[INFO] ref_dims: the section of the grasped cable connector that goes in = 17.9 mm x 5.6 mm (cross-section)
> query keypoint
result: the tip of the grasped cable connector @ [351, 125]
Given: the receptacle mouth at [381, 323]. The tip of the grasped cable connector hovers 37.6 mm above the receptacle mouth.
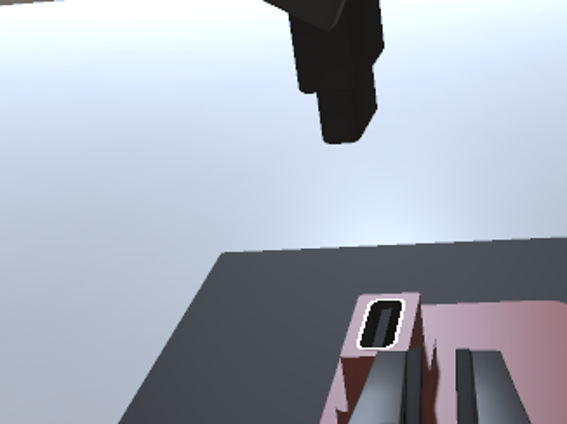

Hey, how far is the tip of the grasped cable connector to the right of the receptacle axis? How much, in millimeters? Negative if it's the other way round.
-1.0

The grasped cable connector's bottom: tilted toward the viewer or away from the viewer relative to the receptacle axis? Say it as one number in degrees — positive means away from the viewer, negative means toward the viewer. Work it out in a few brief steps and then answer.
Bottom at [351, 125]
10 mm back along its center line: [343, 59]
If it were straight, that would be at [343, 59]
The difference has a component of 0.0 px toward the viewer
At about 1.64 px/mm, that's 0.0 / 1.64 = 0.0 mm
Its upper end leans asin(0.0 / 10) = 0° that way
Final answer: 0

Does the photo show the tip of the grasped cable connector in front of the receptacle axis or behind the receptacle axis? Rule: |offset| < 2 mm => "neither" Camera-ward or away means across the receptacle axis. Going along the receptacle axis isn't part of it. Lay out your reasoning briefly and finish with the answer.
Bottom at [351, 125], receptacle at [381, 323]
Gap along the axis ≈ 37.6 mm
Pushed straight in, it lands at [378, 345]
Its miss has a component of 21.2 px toward the viewer
Scale that way ≈ 2.69 px/mm
Offset = 21.2 / 2.69 = 7.9 mm
Final answer: In front

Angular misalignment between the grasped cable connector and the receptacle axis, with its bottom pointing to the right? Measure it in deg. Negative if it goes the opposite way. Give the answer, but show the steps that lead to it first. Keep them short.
Bottom at [351, 125]
10 mm back along its center line: [343, 59]
If it were straight, that would be at [343, 59]
The difference has a component of 0.0 px to the right
At about 6.85 px/mm, that's 0.0 / 6.85 = 0.0 mm
Its upper end leans asin(0.0 / 10) = 0° that way
Final answer: 0

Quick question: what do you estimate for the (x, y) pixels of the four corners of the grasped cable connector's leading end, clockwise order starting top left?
[344, 108], [379, 107], [358, 143], [320, 145]

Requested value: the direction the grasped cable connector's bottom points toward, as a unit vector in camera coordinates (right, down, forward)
[0.07, 0.88, 0.46]

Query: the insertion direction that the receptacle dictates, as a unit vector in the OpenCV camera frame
[0.07, 0.88, 0.46]

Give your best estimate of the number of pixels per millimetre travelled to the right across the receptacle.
5.8

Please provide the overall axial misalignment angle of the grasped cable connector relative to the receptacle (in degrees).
0°
